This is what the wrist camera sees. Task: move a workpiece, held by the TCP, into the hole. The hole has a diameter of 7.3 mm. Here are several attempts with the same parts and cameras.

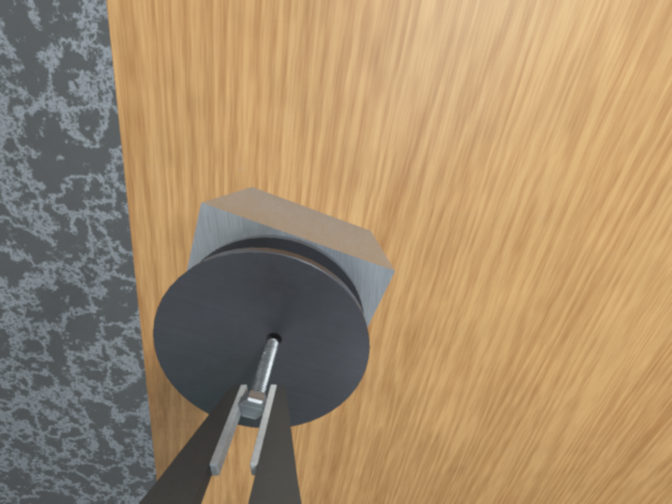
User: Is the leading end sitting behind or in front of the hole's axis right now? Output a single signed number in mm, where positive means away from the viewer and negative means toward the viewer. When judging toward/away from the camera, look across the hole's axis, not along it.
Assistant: 0
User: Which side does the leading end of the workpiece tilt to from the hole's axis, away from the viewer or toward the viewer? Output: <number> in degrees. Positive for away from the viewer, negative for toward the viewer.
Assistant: 0
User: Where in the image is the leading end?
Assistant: (272, 343)
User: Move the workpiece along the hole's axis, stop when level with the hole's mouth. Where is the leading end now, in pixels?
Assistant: (273, 339)
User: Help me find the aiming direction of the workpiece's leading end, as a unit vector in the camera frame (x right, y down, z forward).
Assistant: [-0.02, -0.33, 0.94]

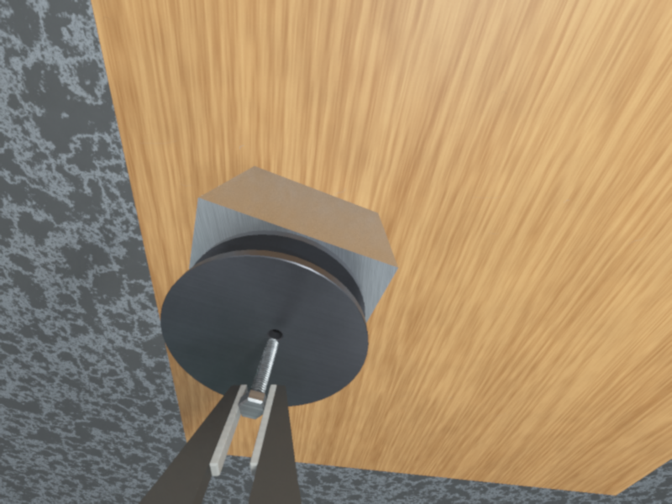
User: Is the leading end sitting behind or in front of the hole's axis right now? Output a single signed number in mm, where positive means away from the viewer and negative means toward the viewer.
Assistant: -2
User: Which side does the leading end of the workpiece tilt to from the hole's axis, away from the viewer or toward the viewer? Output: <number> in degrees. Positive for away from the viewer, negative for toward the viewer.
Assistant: 9
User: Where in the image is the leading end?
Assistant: (272, 343)
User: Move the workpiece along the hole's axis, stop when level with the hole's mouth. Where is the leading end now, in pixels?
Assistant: (275, 333)
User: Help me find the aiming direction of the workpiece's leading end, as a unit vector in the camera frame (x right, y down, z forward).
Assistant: [-0.02, -0.33, 0.94]

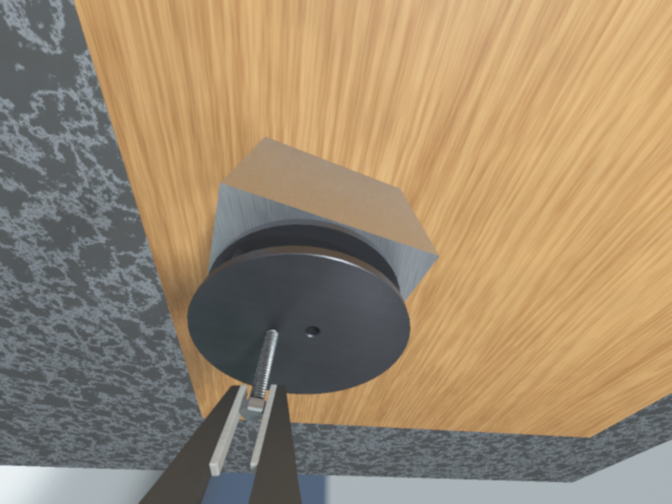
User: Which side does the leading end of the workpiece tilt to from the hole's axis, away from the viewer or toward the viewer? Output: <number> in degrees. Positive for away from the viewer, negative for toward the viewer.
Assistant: 1
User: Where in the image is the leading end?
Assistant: (272, 333)
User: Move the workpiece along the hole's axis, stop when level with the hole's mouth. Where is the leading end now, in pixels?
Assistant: (273, 330)
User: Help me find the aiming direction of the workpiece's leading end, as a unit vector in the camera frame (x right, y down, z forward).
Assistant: [0.00, -0.56, 0.83]
